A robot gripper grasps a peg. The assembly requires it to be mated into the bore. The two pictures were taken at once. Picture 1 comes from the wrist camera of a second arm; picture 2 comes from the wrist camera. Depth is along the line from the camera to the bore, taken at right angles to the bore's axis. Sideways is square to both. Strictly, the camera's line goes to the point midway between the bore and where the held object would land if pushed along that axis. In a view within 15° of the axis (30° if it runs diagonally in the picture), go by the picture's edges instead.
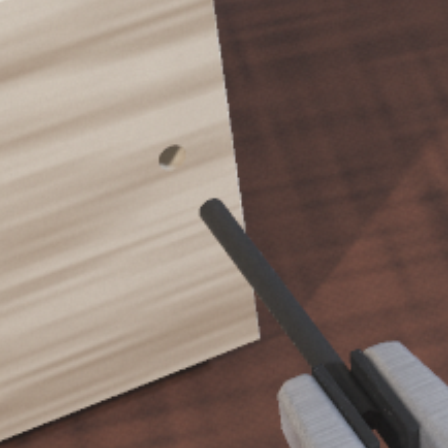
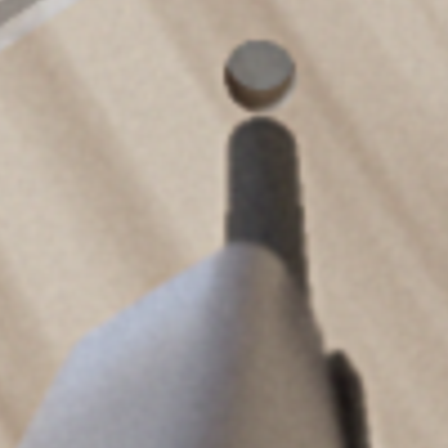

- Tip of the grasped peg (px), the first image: [211, 209]
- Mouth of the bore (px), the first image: [172, 157]
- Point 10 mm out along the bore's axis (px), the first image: [197, 192]
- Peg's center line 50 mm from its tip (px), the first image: [363, 412]
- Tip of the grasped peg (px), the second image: [262, 152]
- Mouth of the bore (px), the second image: [260, 76]
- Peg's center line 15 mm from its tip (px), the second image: [265, 248]
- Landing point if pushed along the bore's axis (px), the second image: [259, 76]
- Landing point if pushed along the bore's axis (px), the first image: [172, 157]

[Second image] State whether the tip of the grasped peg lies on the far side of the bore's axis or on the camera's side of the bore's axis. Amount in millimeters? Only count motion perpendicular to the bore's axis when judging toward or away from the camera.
0.0 mm

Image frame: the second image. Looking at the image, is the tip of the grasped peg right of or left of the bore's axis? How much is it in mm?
0.0 mm

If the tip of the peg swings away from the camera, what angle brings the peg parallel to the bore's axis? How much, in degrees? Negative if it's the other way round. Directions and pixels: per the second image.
0
